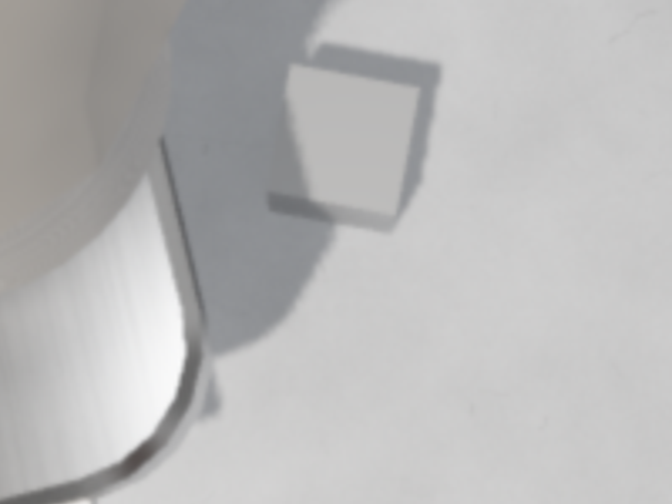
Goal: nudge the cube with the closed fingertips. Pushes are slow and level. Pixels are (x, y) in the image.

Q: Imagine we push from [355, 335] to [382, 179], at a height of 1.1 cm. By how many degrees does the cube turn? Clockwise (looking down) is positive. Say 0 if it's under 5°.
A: -25
